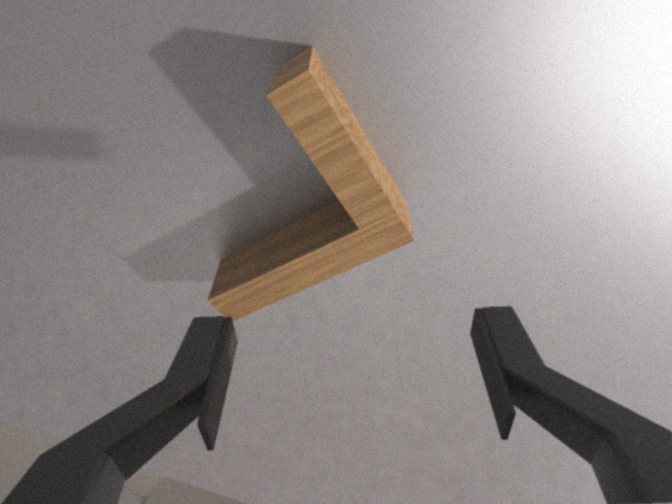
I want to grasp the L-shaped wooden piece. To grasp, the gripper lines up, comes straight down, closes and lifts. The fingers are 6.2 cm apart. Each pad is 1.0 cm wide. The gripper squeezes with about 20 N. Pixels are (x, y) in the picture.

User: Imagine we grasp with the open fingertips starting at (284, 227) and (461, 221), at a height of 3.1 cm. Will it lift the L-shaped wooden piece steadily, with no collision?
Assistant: No.
